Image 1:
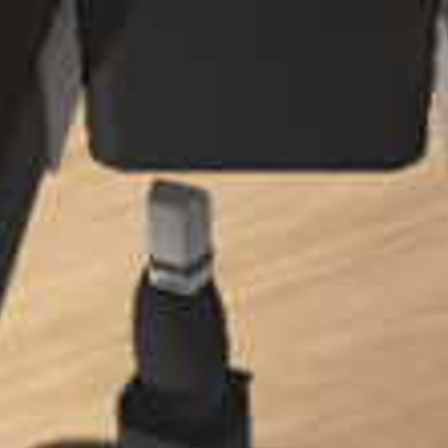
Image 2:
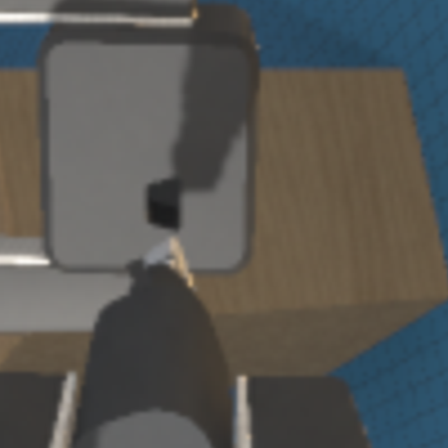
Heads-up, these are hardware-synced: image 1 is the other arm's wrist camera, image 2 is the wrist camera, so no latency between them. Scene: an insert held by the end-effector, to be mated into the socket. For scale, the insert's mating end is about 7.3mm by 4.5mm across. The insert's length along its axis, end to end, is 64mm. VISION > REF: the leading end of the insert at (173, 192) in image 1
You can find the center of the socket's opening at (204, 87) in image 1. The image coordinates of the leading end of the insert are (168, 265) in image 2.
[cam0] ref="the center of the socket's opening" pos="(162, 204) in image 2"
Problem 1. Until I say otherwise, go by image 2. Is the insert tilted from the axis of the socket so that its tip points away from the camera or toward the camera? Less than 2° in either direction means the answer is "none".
none

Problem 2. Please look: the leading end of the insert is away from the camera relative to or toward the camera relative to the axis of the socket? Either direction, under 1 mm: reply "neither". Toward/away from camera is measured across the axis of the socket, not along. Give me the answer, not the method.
Away

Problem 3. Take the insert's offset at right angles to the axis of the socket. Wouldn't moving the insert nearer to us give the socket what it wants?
Yes

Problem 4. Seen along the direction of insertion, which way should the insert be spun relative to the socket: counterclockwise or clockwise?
It should be spun clockwise.

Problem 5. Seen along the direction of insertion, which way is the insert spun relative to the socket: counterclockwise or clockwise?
It's spun counterclockwise.
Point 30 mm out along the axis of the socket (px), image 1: (212, 306)
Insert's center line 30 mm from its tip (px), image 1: (182, 391)
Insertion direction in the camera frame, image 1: [0.01, -0.87, -0.49]
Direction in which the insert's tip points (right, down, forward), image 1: [0.02, -0.87, -0.49]
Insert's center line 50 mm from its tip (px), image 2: (157, 431)
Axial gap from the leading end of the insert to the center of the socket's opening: 14 mm
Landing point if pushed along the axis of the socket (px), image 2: (170, 232)
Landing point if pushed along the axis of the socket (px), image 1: (167, 81)
